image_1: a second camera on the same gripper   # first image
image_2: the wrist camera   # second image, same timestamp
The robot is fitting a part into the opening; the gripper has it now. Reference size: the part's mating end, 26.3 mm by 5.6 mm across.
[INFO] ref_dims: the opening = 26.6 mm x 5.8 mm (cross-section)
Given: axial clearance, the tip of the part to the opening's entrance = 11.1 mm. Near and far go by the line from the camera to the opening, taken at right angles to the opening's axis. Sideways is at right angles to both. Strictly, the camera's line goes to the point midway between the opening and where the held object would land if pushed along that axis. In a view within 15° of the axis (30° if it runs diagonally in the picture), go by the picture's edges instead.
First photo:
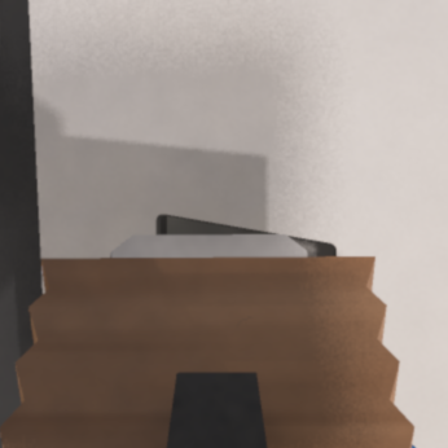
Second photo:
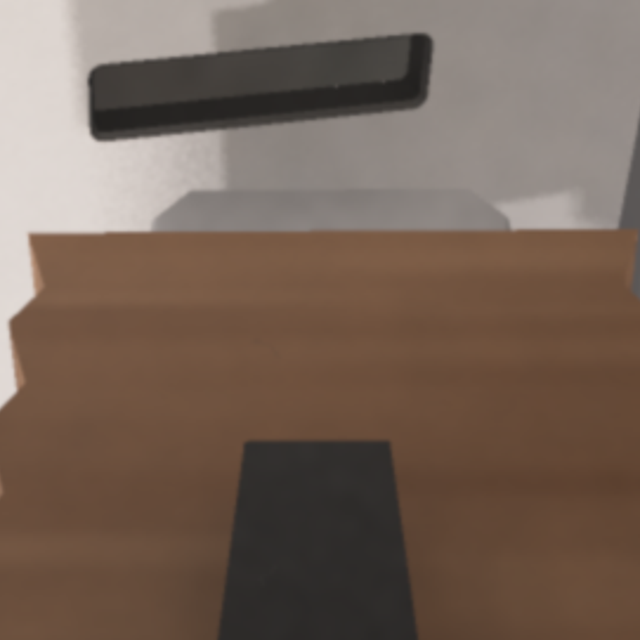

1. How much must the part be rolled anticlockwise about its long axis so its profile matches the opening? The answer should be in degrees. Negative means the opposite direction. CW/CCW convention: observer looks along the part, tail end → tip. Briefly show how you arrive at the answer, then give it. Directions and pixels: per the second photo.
Across its tip, its midline runs from (187, 216) to (472, 215)
Matched to the opening, that would run from (187, 210) to (471, 221)
So it's rolled about 3° anticlockwise
So: -3

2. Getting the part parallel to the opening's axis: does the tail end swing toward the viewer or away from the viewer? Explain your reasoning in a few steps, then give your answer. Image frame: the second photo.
Tip at (329, 215)
20 mm back along its center line: (331, 369)
If it were straight, that would be at (410, 379)
The difference has a component of 35.7 px toward the viewer
At about 10.7 px/mm, that's 35.7 / 10.7 = 3.3 mm
Its tail end leans asin(3.3 / 20) = 9° that way, so its tip points away from the viewer
So: Away

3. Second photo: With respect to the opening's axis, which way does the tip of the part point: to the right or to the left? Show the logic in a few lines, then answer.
Tip at (329, 215)
20 mm back along its center line: (331, 369)
If it were straight, that would be at (410, 379)
The difference has a component of 66.0 px to the left
At about 14.7 px/mm, that's 66.0 / 14.7 = 4.5 mm
Its tail end leans asin(4.5 / 20) = 13° that way, so its tip points to the right
So: Right

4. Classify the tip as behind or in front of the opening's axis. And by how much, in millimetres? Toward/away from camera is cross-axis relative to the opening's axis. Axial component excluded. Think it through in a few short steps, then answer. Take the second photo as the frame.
The second photo: tip at (329, 215), opening at (263, 87)
The first photo: tip at (209, 249), opening at (243, 249)
Let g be the gap along the axis, d the offset away from the second photo's camera, and s the offset to the right in the second photo
s ≈ 0.2 mm
In the second photo it looks 10.8 mm out along the axis: 0.56 g + 0.83 d = 10.8
In the first photo it looks 2.4 mm out along the axis: 0.5 g - 0.59 d + 0.63 s = 2.4
Solving: g = 11.1 mm, d = 5.5 mm
So: 5.5 mm behind

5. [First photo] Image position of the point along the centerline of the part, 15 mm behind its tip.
(208, 310)

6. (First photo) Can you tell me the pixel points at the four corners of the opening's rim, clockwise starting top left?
(159, 216), (333, 246), (329, 282), (158, 251)

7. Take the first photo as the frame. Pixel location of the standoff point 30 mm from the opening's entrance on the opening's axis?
(184, 353)

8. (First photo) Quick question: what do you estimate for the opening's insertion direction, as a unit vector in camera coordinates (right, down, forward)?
[0.28, -0.55, 0.79]

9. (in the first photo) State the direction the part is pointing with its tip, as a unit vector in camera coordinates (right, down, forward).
[0.01, -0.63, 0.78]

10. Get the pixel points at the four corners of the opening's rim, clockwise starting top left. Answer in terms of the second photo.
(94, 70), (427, 38), (421, 102), (96, 137)

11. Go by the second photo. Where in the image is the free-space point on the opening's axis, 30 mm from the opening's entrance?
(376, 316)

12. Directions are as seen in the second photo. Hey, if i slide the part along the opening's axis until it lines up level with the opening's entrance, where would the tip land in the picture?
(291, 138)

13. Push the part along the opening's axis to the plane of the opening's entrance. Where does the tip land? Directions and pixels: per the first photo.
(229, 216)
